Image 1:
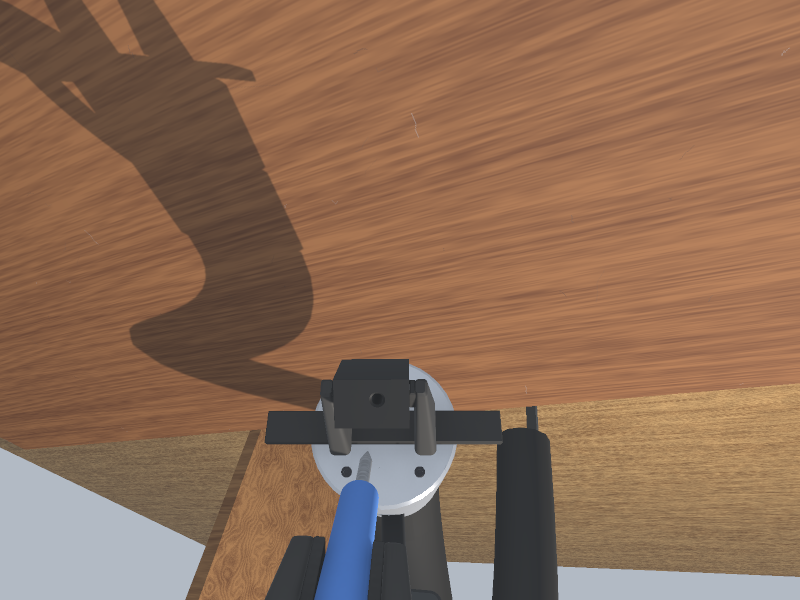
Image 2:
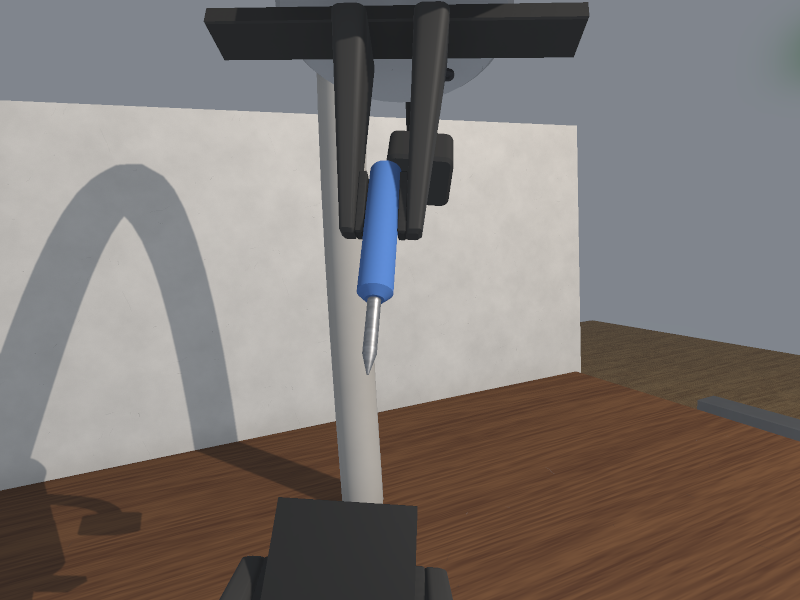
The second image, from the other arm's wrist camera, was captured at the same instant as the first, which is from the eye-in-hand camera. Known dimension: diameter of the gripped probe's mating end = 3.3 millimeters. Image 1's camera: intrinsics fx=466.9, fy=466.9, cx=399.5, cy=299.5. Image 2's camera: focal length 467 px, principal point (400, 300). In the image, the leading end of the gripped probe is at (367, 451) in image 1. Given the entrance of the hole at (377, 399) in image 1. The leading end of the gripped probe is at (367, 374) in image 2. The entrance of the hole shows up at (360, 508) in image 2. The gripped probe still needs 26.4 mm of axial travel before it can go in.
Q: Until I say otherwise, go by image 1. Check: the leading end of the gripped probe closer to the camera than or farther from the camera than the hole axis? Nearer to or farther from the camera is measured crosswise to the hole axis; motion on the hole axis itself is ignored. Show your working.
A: Image 1: tip at (367, 451), hole at (377, 399)
Image 2: tip at (367, 374), hole at (360, 508)
Let g be the gap along the axis, d the offset away from image 1's camera, and s the offset to the right in image 1
s ≈ -0.2 mm
In image 1 it looks 14.1 mm out along the axis: 0.39 g + 0.92 d = 14.1
In image 2 it looks 26.7 mm out along the axis: 0.99 g + 0.1 d + 0.02 s = 26.7
Solving: g = 26.6 mm, d = 4.1 mm
=> Farther
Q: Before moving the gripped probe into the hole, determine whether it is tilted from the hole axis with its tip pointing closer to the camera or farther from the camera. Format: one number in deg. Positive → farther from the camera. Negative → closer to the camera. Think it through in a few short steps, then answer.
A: Tip at (367, 451)
30 mm back along its center line: (354, 523)
If it were straight, that would be at (355, 523)
The difference has a component of 0.4 px farther from the camera
At about 4.23 px/mm, that's 0.4 / 4.23 = 0.1 mm
Its rear end leans asin(0.1 / 30) = 0° that way
=> 0
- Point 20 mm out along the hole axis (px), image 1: (372, 427)
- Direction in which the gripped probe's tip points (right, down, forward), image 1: [0.02, -0.19, 0.98]
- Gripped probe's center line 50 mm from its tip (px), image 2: (383, 200)
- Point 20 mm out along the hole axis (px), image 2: (369, 409)
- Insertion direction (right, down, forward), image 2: [-0.06, 0.86, -0.50]
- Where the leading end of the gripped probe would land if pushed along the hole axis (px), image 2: (355, 505)
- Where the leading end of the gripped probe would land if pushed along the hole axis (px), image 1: (374, 411)
